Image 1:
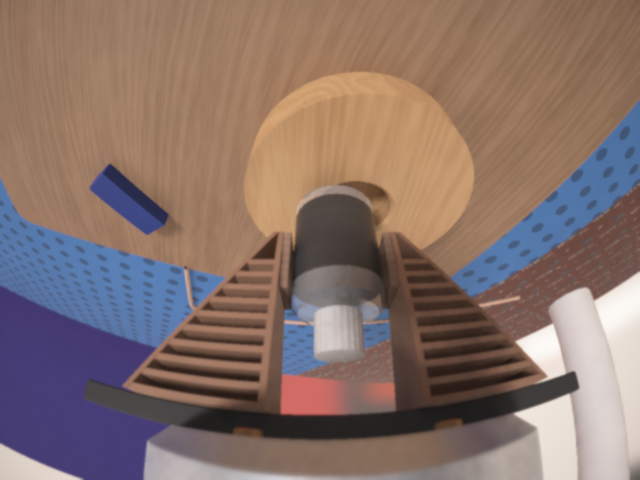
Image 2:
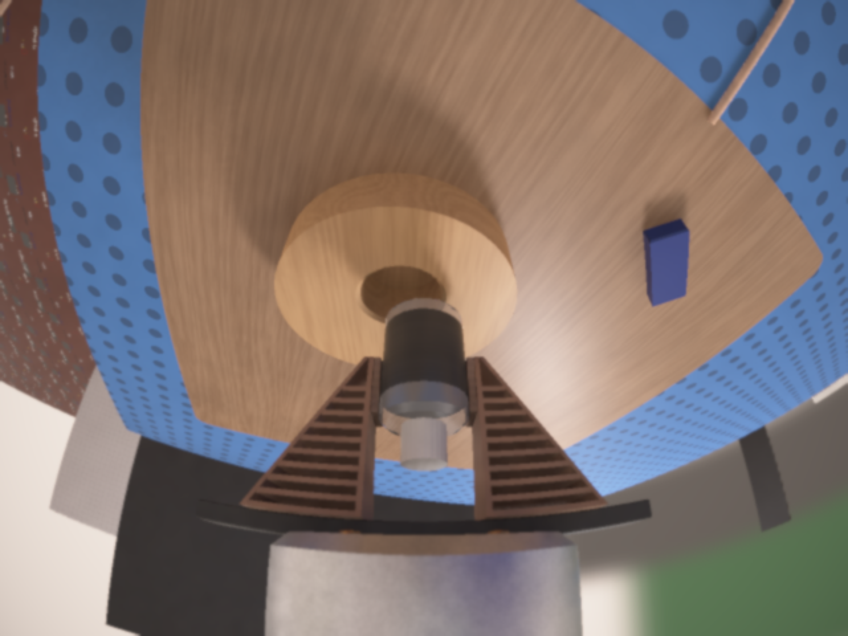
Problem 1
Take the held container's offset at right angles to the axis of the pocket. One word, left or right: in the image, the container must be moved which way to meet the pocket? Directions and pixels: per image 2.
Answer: left
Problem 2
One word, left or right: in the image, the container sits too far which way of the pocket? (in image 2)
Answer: right
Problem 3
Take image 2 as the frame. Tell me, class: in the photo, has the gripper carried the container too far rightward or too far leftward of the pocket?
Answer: It has carried it too far rightward.
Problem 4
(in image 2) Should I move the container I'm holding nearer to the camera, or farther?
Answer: I should move it nearer.
